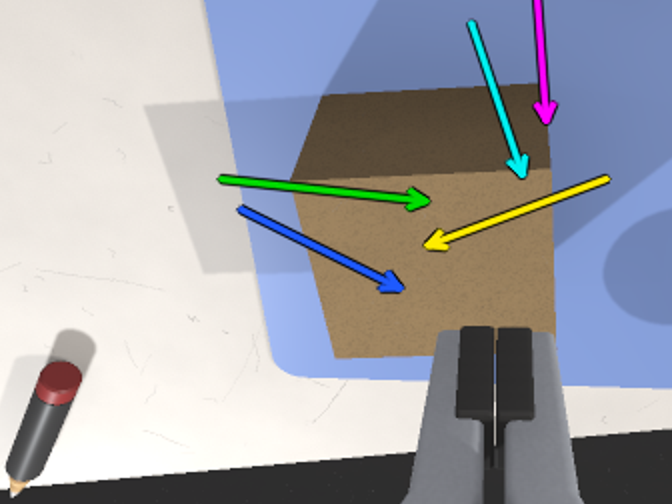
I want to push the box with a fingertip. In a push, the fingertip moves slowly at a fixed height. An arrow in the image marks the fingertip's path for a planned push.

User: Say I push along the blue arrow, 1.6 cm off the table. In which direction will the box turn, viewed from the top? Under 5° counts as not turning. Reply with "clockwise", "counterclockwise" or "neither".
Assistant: counterclockwise
